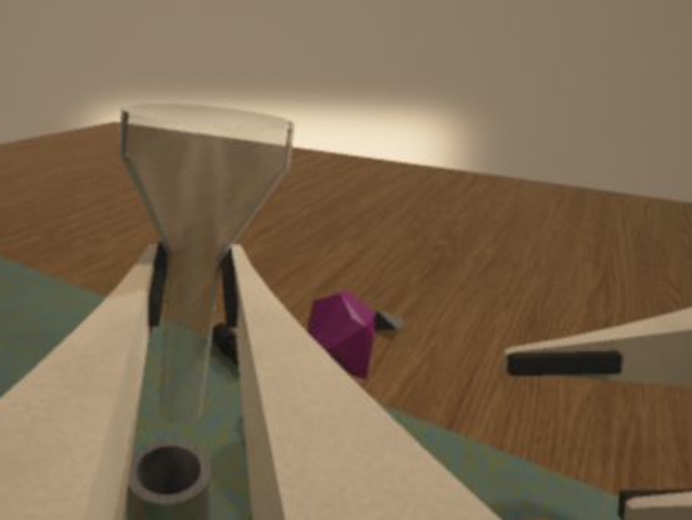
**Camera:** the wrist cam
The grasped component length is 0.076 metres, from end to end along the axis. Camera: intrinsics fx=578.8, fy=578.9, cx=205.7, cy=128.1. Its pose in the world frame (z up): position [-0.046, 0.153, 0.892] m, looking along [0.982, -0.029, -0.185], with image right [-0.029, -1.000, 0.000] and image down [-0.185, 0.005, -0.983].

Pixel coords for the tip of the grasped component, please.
(179, 410)
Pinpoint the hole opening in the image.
(168, 469)
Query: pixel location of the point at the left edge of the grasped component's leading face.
(158, 409)
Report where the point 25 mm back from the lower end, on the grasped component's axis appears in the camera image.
(188, 318)
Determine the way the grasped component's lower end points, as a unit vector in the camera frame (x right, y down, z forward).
[-0.10, 0.99, 0.14]
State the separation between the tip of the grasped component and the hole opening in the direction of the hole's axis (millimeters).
15 mm
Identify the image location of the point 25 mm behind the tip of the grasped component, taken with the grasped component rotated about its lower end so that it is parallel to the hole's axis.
(178, 320)
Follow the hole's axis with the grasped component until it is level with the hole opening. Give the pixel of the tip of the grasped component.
(180, 463)
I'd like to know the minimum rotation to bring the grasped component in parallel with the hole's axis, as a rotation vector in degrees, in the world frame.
[-6, -2, 0]
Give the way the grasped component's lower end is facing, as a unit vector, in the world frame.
[-0.04, 0.10, -0.99]
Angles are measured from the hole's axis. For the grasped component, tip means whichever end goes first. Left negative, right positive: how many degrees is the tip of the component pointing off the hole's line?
-6°
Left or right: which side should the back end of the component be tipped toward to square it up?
Left
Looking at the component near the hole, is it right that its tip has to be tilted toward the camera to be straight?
No
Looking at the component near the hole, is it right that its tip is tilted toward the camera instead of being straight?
Yes
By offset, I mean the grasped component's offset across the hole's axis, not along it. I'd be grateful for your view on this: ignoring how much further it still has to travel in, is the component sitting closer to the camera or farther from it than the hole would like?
farther
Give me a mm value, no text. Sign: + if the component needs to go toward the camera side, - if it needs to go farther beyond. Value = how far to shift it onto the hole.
2
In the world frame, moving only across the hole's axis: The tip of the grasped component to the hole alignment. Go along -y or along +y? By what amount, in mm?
+y, 3 mm
